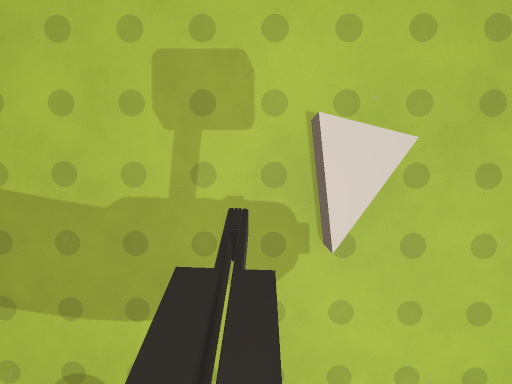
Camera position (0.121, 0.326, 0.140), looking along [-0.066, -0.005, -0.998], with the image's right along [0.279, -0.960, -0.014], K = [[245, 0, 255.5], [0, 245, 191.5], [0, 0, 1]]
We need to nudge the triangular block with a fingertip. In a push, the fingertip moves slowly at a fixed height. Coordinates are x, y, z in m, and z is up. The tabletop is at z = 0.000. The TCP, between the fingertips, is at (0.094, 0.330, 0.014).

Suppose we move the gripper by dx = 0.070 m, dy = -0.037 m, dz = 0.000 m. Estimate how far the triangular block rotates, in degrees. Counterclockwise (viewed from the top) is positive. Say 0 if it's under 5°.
-32

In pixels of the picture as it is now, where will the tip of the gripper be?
(347, 110)
